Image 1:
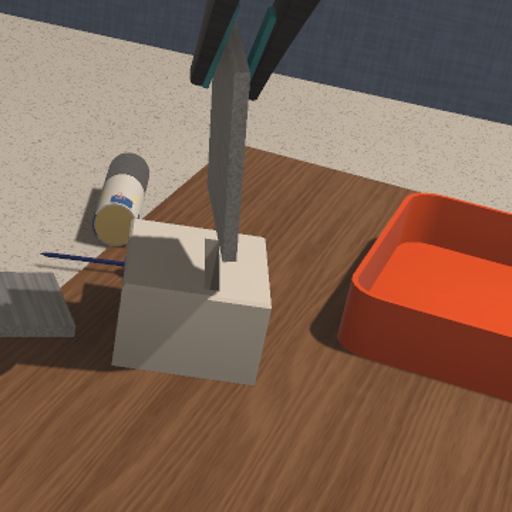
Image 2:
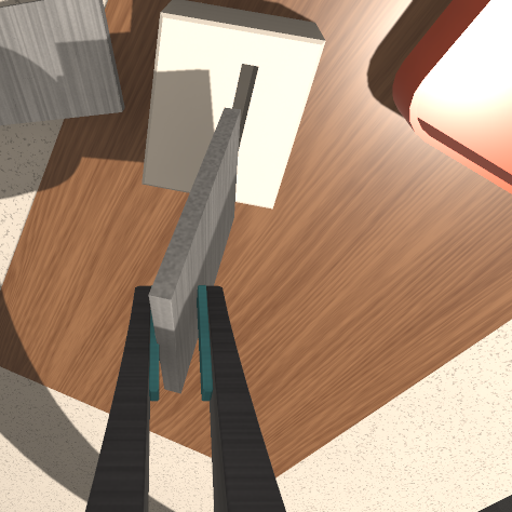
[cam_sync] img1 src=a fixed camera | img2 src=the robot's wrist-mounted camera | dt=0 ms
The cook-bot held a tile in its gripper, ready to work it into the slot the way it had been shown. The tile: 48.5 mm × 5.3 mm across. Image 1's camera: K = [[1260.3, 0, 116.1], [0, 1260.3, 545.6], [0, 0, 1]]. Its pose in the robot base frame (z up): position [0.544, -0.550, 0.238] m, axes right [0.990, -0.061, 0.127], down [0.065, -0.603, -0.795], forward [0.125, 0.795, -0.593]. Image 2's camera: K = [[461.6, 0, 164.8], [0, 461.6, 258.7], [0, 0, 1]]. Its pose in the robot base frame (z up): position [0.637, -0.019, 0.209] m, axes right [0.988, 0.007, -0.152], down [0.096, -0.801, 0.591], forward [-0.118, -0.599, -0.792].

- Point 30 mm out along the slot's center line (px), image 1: [225, 191]
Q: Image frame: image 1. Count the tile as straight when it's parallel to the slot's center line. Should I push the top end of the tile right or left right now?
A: Right
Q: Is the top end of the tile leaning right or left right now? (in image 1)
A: Left
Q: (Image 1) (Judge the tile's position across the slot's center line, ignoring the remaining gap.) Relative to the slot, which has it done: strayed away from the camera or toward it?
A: toward
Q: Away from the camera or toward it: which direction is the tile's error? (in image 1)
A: Toward the camera.
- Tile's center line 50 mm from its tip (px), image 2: [193, 274]
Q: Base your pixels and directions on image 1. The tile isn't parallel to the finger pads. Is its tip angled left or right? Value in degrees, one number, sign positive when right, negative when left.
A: +17.3
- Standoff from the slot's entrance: 20.0 mm
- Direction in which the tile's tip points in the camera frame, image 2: [0.30, -0.74, 0.60]
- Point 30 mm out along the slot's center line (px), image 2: [232, 164]
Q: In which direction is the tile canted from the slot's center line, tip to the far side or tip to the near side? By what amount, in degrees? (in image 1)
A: Far side, 15.4°
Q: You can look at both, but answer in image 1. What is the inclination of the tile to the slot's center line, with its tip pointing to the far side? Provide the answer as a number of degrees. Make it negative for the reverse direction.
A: +15.4
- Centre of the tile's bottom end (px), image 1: [221, 222]
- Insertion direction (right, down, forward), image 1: [-0.13, 0.80, 0.59]
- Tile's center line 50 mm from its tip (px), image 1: [228, 105]
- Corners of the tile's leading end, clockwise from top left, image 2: [224, 107], [240, 109], [234, 217], [221, 215]
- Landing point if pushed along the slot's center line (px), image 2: [232, 146]
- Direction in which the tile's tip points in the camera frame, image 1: [0.01, 0.63, 0.78]
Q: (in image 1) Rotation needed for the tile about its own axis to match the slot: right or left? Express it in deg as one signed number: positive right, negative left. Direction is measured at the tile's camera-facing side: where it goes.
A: -8.4
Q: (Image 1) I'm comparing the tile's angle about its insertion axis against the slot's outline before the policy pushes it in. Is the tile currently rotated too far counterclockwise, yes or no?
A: Yes.
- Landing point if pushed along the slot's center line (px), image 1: [212, 270]
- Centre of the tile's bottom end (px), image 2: [229, 168]
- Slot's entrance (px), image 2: [235, 131]
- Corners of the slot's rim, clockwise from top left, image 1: [204, 238], [219, 240], [219, 291], [204, 289]
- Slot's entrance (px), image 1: [212, 263]
